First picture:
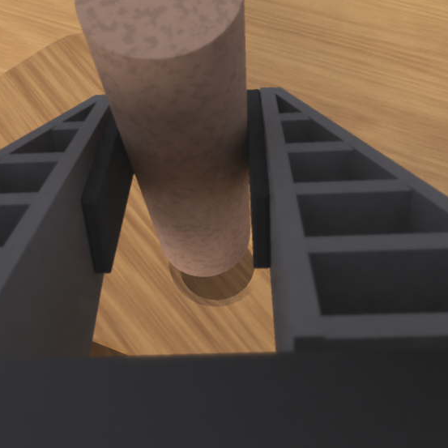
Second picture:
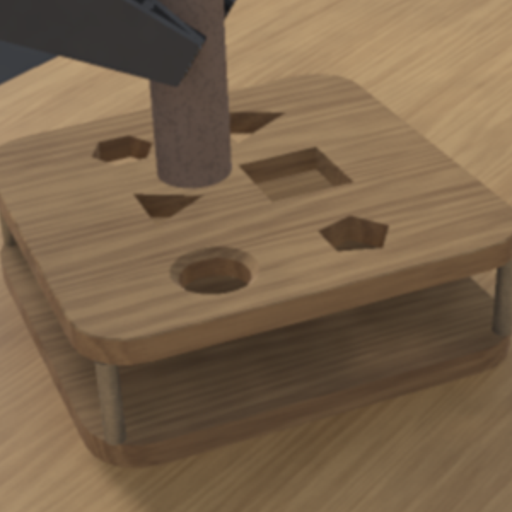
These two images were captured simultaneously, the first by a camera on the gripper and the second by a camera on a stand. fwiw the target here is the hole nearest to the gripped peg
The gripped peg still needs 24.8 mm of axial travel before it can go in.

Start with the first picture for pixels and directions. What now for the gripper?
Move the gripped peg 0.1 cm right and 0.3 cm away from the camera. Then push it straight in.
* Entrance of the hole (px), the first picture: [216, 259]
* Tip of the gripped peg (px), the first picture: [204, 232]
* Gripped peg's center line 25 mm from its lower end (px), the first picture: [193, 170]
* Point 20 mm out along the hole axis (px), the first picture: [210, 224]
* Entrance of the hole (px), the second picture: [214, 269]
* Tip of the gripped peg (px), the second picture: [194, 170]
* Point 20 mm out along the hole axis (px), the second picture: [209, 193]
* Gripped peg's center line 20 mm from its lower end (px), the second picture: [188, 86]
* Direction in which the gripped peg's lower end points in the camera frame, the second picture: [0.09, 0.83, 0.55]
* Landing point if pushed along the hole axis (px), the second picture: [200, 266]
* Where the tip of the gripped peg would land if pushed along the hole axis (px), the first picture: [212, 275]
